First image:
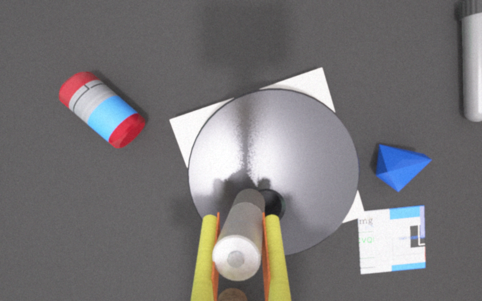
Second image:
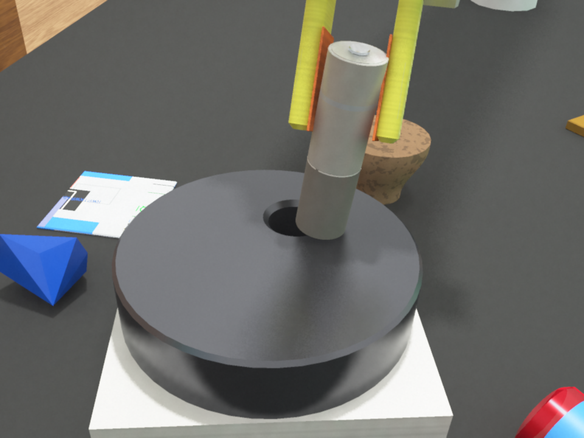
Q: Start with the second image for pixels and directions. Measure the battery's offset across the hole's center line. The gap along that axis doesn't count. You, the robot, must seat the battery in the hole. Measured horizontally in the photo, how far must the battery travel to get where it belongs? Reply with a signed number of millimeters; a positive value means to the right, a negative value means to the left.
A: -9.4 mm
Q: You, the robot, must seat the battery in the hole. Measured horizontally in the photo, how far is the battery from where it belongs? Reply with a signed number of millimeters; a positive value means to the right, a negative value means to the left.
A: +9.4 mm
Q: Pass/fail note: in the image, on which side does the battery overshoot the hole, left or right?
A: Right
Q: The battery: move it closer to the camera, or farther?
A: Farther
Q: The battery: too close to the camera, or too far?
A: Too close
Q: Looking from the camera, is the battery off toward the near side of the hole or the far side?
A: Near side
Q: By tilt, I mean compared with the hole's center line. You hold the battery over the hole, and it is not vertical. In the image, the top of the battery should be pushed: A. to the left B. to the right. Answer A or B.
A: A
